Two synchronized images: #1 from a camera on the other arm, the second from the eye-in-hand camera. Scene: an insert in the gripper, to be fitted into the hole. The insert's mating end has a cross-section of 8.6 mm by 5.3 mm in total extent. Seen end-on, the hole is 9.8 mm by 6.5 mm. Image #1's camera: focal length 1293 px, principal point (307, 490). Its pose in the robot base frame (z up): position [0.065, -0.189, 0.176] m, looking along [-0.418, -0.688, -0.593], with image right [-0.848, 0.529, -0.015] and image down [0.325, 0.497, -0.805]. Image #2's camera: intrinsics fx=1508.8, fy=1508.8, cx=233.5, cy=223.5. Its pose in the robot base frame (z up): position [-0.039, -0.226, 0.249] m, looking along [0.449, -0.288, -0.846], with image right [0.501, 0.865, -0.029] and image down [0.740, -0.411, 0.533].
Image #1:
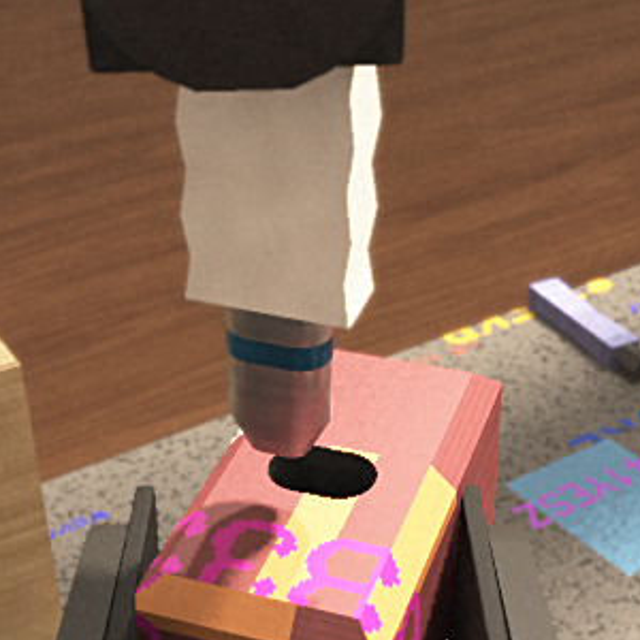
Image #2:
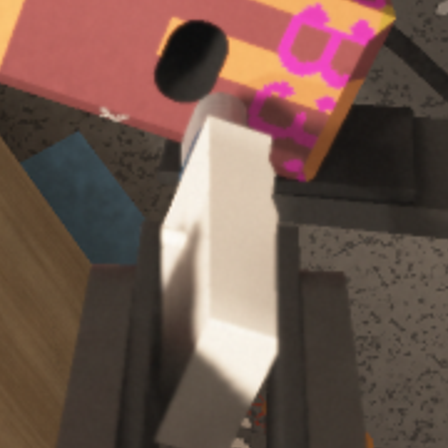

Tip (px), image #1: (280, 443)
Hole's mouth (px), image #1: (322, 471)
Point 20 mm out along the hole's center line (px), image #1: (311, 272)
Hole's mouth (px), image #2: (191, 62)
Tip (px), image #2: (214, 115)
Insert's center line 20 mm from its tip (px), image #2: (215, 216)
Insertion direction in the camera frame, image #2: [-0.04, -0.56, 0.83]
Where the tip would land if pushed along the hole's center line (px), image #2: (213, 91)
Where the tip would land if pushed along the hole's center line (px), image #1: (283, 489)

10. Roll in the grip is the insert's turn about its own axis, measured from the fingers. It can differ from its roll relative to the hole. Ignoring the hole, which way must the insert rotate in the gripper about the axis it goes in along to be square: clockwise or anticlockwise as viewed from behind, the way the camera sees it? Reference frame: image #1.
anticlockwise

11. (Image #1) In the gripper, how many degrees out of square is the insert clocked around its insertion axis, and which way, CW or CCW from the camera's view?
19° CW

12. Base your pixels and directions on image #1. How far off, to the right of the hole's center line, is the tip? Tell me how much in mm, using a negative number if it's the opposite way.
-3.4

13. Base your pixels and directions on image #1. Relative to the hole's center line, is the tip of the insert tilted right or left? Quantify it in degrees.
3 degrees left

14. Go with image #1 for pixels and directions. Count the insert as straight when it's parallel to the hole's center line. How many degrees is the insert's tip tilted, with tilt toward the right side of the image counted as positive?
-3°

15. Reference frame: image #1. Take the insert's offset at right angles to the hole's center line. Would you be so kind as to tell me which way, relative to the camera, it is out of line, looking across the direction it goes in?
Toward the camera

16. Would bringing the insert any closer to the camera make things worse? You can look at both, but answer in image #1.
Yes

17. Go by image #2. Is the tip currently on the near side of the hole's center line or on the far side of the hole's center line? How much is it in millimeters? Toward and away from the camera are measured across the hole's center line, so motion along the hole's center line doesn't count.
3.5 mm to the far side
